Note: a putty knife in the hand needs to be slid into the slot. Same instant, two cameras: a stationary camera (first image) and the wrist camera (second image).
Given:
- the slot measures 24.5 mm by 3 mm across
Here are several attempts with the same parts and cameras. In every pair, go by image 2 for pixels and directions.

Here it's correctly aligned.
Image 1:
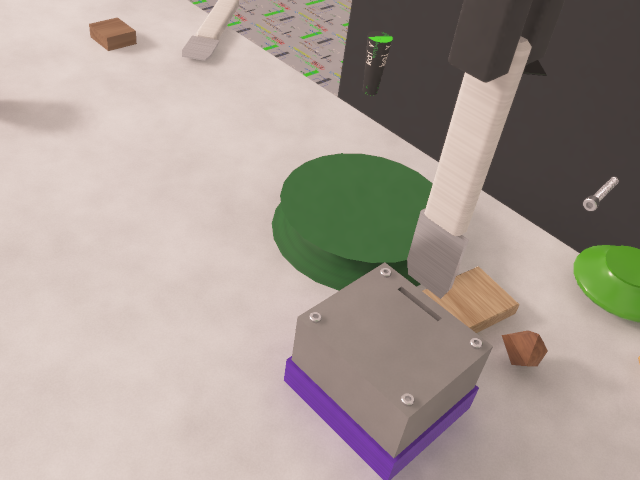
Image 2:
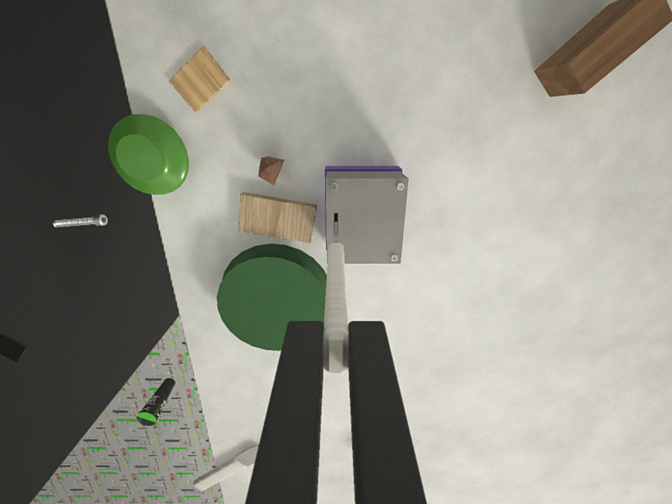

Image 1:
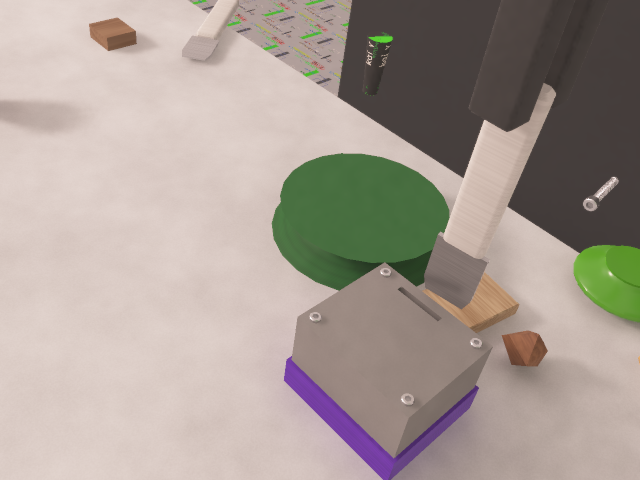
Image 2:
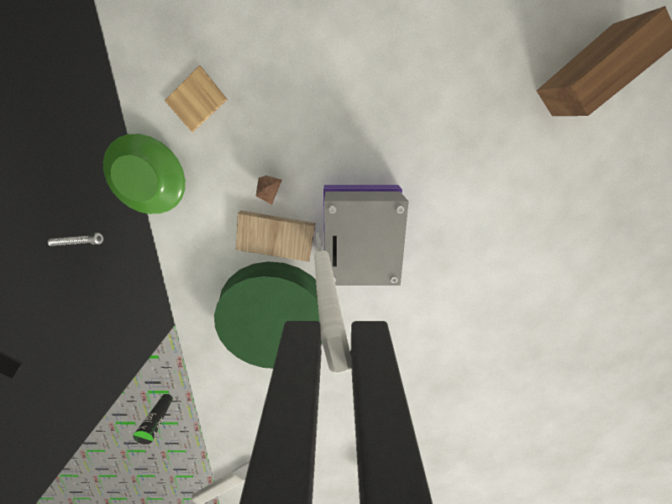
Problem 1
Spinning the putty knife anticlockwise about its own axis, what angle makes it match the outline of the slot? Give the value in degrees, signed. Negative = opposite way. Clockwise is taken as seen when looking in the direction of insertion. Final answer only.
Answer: -11

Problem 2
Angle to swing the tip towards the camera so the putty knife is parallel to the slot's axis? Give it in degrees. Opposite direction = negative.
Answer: 4

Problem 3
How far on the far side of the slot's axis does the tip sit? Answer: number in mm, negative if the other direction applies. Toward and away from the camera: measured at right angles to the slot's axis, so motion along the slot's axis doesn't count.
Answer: -5

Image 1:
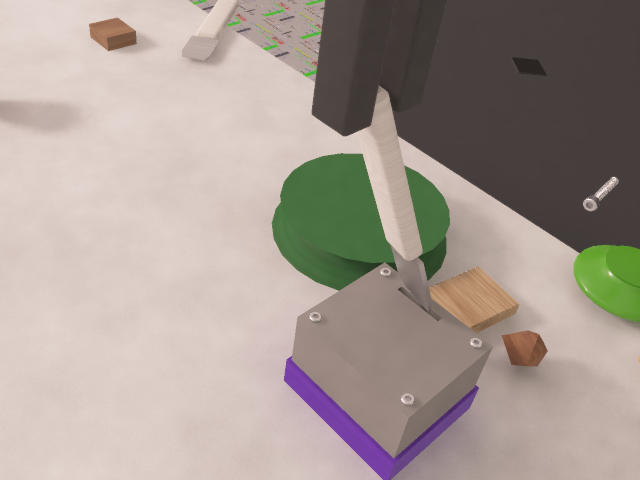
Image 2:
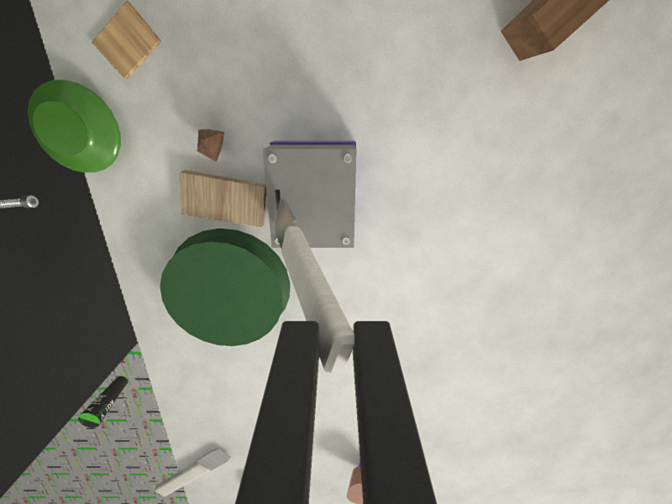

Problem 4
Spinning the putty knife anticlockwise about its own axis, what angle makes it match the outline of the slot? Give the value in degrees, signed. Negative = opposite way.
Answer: 14

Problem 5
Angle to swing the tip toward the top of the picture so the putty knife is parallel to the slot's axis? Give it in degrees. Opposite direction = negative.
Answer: -10

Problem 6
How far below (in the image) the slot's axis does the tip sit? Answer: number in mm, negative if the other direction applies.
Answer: 2
